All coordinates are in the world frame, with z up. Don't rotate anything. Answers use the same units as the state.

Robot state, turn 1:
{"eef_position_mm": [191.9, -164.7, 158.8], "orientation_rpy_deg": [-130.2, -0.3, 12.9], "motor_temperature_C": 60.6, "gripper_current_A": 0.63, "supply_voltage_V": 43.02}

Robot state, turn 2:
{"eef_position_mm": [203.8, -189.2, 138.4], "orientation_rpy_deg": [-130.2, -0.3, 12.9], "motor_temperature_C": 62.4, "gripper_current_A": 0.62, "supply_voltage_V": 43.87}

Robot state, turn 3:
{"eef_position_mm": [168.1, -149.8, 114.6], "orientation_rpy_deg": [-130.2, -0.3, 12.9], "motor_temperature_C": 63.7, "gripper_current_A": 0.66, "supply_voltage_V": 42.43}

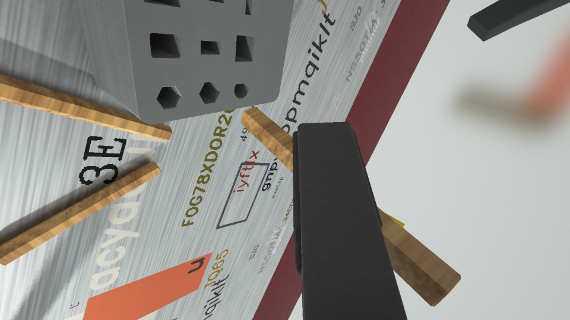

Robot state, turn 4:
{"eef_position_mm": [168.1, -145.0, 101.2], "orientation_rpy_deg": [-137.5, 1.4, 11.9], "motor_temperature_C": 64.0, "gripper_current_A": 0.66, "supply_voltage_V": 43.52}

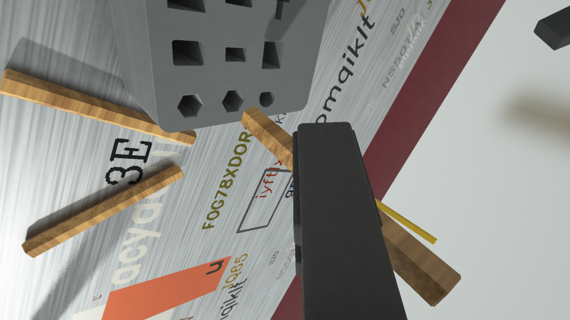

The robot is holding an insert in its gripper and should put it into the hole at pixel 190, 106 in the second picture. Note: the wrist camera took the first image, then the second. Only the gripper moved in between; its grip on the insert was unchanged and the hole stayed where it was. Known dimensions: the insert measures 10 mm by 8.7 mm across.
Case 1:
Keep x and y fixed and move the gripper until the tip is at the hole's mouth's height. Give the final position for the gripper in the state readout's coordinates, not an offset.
[168.1, -145.0, 83.2]
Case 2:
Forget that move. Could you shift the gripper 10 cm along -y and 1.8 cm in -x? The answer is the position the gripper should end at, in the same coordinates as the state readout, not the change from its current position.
[150.1, -245.0, 101.2]
